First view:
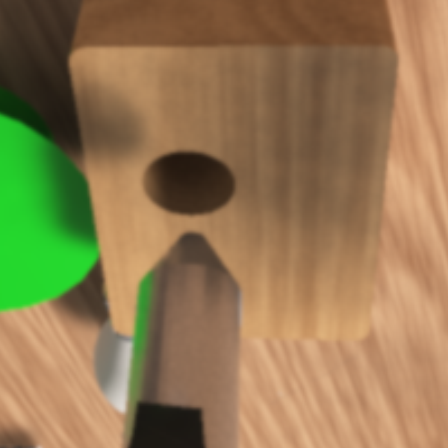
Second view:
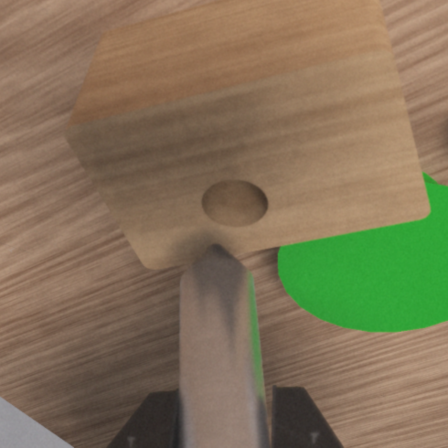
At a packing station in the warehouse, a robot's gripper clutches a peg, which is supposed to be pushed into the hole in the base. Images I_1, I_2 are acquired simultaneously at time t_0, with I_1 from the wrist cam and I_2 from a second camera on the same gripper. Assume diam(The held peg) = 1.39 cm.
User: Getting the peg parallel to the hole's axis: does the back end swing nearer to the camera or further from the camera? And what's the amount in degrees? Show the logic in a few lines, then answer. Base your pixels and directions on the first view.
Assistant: If it were straight, the peg would be seen about 50° from end-on
It's seen about 56° from end-on
Its back end leans 56 - 50 = 6° further from the camera, so its leading end points nearer to the camera
Final answer: Nearer, 6°
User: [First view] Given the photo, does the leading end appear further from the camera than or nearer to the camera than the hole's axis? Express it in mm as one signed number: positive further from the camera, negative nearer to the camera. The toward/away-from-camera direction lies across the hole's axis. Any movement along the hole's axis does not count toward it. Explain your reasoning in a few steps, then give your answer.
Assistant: The first view: leading end at (192, 239), hole at (188, 184)
The second view: leading end at (215, 250), hole at (234, 203)
Let g be the gap along the axis, d the offset away from the first view's camera, and s the offset to the right in the first view
s ≈ 1.1 mm
In the first view it looks 7.6 mm out along the axis: 0.73 g + 0.68 d = 7.6
In the second view it looks -3.3 mm across the axis (right is positive): 0.96 d - 0.27 s = -3.3
Solving: g = 13.3 mm, d = -3.1 mm
Final answer: -3.1
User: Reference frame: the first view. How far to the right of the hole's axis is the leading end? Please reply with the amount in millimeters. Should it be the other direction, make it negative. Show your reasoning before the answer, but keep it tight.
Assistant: Leading end at (192, 239), hole at (188, 184)
Gap along the axis ≈ 13.3 mm
Pushed straight in, it lands at (197, 170)
Its miss has a component of 7.5 px to the right
Scale that way ≈ 6.6 px/mm
Offset = 7.5 / 6.6 = 1.1 mm
Final answer: 1.1
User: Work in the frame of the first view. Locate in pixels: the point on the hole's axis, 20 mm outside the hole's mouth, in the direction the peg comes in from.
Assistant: (181, 292)
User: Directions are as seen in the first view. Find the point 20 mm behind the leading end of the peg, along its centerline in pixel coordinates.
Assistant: (184, 375)
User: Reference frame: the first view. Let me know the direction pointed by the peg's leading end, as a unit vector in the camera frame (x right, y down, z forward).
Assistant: [0.07, -0.70, 0.71]
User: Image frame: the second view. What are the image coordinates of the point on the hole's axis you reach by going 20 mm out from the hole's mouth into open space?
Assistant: (230, 279)
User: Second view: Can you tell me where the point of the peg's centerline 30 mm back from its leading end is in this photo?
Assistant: (221, 390)
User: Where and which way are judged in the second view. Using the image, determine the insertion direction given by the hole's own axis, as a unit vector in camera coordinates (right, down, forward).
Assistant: [0.04, -0.59, 0.80]
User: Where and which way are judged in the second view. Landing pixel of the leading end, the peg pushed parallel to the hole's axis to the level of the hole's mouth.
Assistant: (219, 202)
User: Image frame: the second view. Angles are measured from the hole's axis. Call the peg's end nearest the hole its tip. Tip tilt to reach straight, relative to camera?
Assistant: 2° toward the camera.
